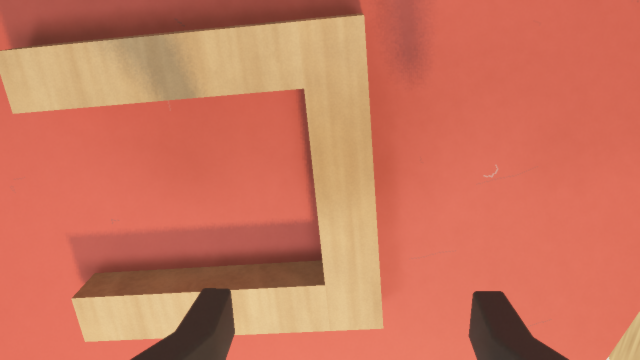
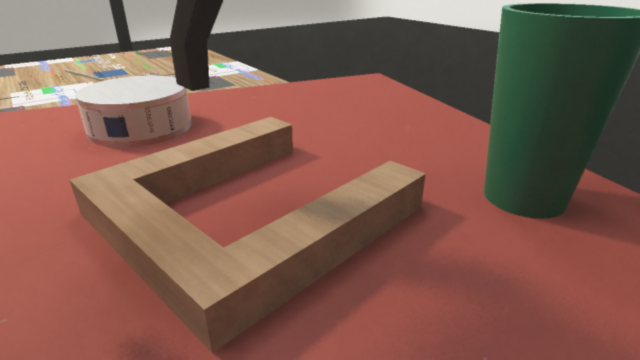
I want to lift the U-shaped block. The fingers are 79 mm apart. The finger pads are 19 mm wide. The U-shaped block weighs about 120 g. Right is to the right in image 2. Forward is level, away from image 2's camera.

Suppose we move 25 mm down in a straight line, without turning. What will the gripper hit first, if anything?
Nothing
